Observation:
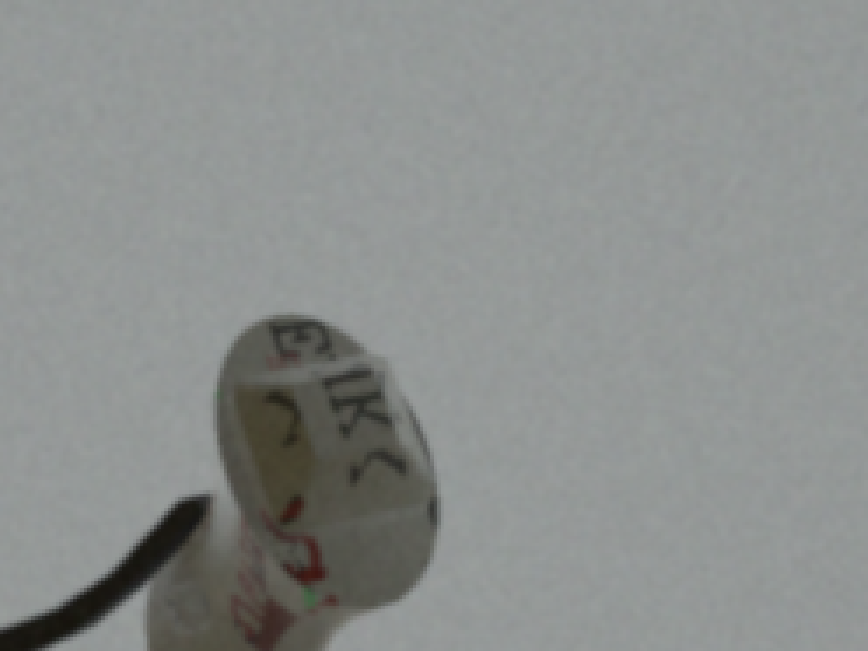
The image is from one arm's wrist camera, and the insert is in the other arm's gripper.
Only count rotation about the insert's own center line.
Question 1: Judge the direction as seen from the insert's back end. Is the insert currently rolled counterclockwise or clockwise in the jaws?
Counterclockwise
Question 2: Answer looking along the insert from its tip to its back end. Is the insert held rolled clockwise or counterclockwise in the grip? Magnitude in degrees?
Clockwise, 18°
